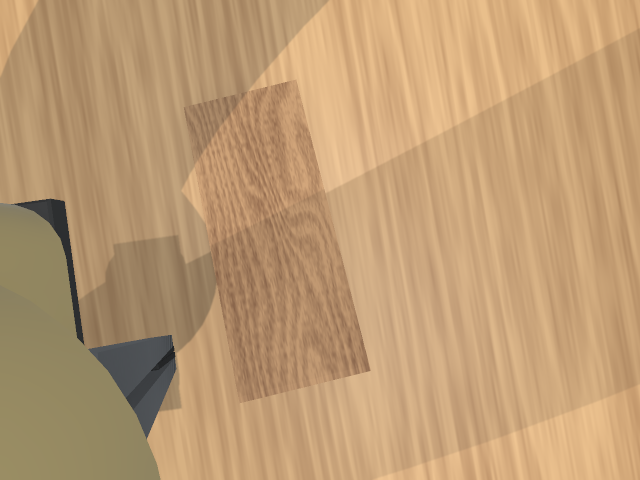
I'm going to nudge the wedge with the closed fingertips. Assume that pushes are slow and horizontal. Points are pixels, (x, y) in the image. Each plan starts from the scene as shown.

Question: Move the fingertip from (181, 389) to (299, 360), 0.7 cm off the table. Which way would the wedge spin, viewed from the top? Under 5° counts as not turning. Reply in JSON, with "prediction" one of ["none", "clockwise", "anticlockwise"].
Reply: {"prediction": "anticlockwise"}

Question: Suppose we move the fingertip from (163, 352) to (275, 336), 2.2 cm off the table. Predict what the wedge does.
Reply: It slides, and turns counterclockwise by about 15° (seen from above).

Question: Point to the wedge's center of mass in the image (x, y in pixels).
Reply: (281, 268)

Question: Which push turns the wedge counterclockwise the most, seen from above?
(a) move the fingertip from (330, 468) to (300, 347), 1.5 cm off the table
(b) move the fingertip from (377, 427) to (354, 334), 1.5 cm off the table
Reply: (b)

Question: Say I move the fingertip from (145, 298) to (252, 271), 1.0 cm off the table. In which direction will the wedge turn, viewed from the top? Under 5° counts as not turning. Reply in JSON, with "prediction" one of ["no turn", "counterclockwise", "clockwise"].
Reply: {"prediction": "no turn"}

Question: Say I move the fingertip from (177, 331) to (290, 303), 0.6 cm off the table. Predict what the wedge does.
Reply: It slides, and turns counterclockwise by about 20° (seen from above).
